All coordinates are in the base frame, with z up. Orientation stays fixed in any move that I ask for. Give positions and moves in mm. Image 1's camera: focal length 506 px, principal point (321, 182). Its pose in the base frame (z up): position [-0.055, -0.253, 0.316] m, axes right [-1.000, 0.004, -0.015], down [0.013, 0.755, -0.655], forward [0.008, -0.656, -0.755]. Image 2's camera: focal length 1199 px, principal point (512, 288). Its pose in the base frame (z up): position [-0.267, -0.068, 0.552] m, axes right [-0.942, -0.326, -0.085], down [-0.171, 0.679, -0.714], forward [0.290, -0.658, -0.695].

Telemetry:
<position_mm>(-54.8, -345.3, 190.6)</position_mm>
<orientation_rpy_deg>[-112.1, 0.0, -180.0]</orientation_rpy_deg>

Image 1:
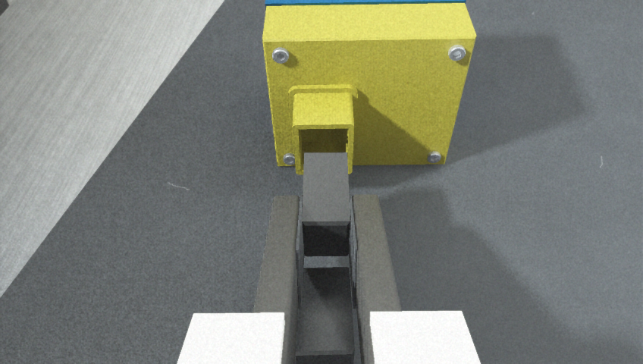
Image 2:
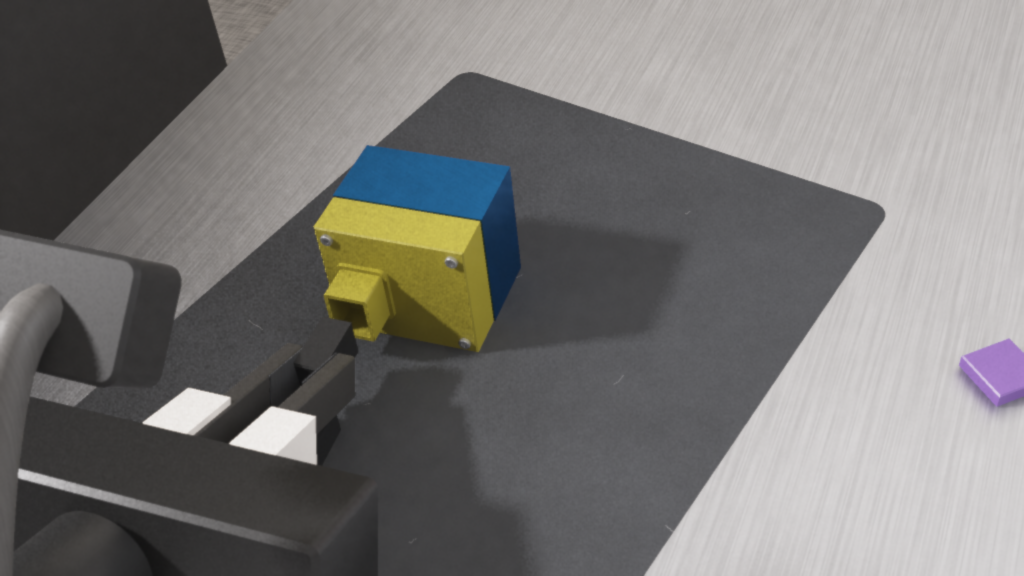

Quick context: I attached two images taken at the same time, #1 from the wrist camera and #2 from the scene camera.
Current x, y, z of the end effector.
(-54.8, -345.3, 190.6)
